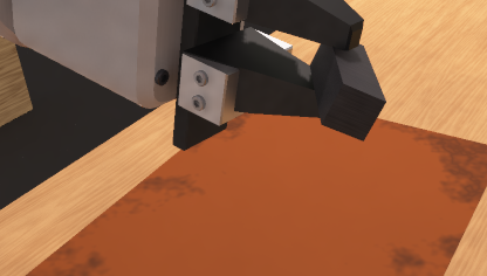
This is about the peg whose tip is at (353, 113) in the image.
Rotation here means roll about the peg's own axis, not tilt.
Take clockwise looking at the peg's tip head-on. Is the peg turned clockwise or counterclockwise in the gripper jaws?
clockwise
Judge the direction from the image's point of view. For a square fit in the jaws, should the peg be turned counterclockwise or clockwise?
counterclockwise
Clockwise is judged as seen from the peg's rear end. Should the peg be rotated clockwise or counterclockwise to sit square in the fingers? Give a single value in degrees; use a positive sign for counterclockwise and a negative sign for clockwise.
-15
